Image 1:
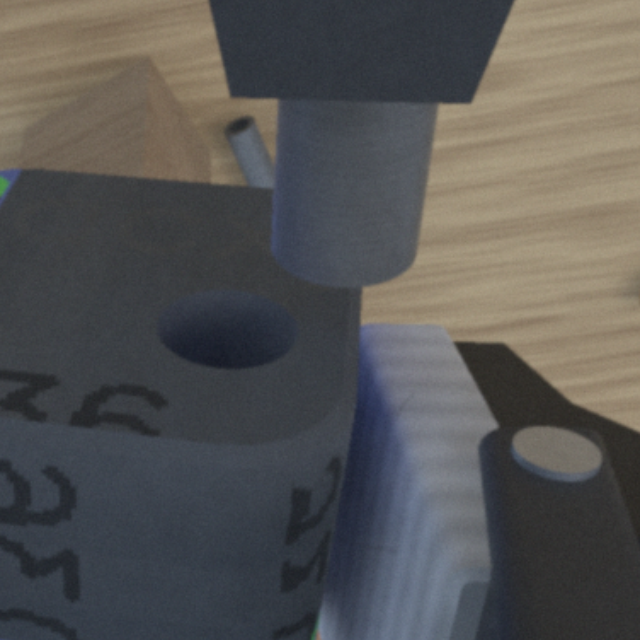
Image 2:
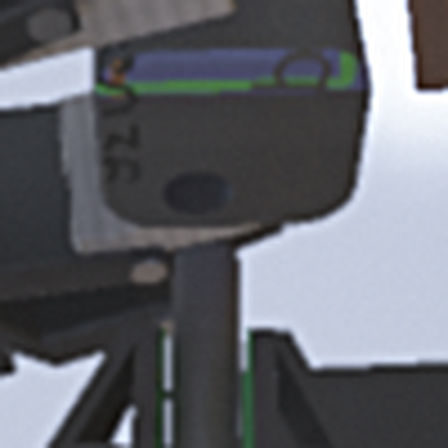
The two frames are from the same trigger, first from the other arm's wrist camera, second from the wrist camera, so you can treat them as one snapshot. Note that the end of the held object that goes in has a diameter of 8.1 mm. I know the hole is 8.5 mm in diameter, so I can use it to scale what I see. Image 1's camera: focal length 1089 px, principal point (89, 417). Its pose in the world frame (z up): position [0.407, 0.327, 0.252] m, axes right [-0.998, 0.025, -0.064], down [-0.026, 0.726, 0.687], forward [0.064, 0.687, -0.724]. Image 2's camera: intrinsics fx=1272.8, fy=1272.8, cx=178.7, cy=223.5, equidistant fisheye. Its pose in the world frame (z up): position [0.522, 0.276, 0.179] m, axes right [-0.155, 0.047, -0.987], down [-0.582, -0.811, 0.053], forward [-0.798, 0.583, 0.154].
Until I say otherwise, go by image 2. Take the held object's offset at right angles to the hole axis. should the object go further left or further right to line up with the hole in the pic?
further left
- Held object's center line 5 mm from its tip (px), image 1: (351, 167)
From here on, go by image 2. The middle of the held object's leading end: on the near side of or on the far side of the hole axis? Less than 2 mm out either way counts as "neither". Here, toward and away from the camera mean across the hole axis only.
Far side
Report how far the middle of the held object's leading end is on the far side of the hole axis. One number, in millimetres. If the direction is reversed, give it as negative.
6.2
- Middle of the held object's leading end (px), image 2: (207, 261)
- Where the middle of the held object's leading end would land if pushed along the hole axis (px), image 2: (205, 223)
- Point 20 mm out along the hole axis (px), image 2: (205, 336)
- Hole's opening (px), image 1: (227, 327)
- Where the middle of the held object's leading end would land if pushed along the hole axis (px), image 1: (331, 329)
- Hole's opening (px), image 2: (198, 193)
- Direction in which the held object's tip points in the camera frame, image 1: [0.07, 0.74, 0.66]
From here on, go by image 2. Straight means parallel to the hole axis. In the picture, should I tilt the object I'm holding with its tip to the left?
Yes
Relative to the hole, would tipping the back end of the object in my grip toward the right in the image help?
Yes
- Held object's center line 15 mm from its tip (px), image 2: (205, 366)
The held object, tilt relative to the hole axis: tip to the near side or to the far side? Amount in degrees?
3° to the far side
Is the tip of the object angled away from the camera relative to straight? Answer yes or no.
yes
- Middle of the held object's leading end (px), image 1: (343, 246)
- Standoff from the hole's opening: 5.7 mm
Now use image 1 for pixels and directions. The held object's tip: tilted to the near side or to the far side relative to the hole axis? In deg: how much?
4° to the far side
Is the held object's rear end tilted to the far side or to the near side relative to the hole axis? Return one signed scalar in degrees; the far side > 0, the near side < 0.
-4
